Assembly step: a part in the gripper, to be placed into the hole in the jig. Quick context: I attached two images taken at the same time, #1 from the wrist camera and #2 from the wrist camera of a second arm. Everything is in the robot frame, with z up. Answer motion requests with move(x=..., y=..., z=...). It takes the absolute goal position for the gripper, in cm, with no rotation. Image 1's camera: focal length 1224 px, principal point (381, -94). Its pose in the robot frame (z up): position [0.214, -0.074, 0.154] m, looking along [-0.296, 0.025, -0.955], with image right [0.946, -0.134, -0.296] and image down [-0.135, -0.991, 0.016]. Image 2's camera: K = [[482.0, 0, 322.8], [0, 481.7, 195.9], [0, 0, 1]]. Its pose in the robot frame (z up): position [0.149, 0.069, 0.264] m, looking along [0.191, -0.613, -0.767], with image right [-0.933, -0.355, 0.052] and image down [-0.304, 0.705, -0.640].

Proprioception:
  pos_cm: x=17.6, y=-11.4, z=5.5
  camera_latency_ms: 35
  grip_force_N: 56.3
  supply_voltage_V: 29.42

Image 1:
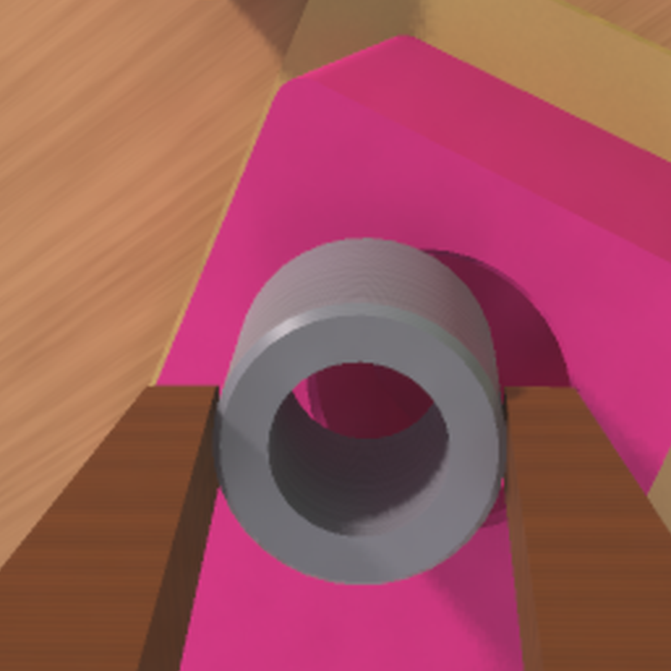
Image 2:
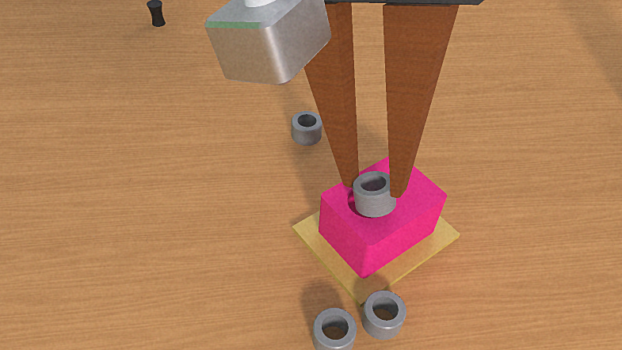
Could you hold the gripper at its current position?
move(x=17.6, y=-11.4, z=5.5)
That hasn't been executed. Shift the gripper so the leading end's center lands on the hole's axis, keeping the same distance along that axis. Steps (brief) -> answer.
Now at x=17.6, y=-11.4, z=5.5
Move by x=0.5, y=-0.4, z=0.0
x: 17.6 + 0.5 = 18.1
y: -11.4 - 0.4 = -11.8
z: 5.5 + 0.0 = 5.5
Answer: move(x=18.1, y=-11.8, z=5.5)
